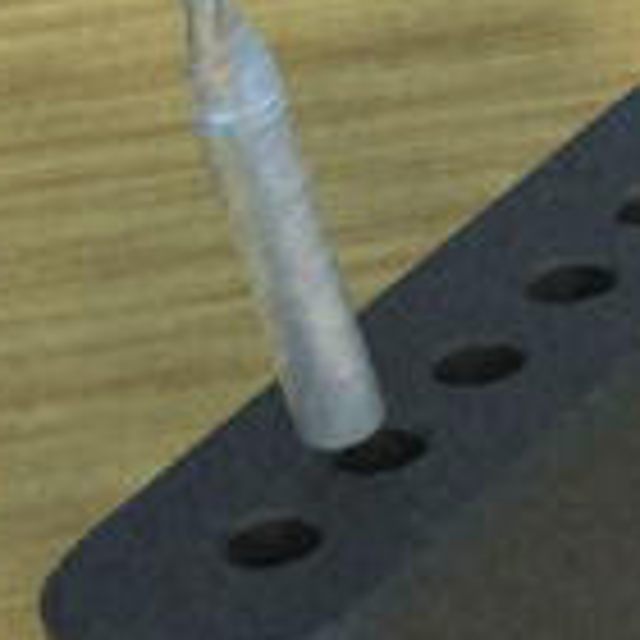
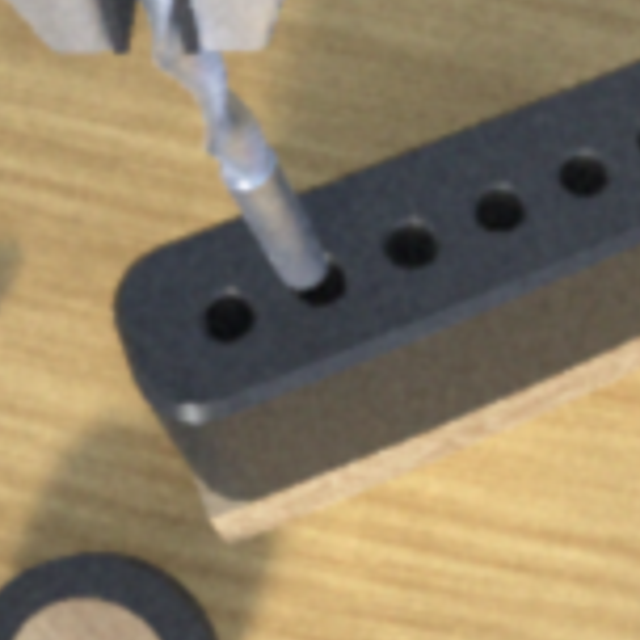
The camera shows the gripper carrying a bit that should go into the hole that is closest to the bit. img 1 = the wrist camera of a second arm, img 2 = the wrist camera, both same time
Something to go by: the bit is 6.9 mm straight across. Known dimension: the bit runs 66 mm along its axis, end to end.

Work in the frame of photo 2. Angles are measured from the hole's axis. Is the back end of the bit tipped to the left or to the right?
left
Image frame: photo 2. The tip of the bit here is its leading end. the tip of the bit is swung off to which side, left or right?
right
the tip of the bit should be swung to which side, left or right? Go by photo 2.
left
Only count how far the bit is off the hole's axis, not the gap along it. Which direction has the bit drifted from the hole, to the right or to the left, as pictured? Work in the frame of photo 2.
It has drifted to the left.
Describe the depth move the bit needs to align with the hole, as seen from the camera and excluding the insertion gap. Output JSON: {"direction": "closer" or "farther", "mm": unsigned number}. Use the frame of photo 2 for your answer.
{"direction": "closer", "mm": 1}
